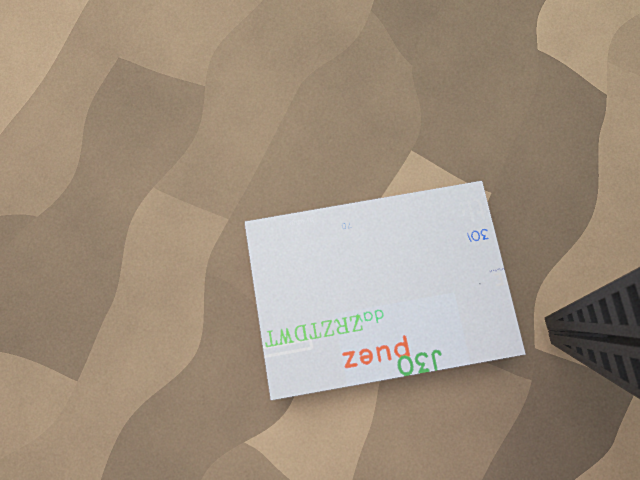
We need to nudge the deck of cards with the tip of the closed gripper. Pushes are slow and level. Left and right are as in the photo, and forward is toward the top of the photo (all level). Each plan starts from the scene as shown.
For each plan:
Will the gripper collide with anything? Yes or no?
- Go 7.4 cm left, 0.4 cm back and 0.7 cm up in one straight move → Yes
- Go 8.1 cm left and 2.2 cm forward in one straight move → Yes
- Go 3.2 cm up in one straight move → No
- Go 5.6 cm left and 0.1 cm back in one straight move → Yes
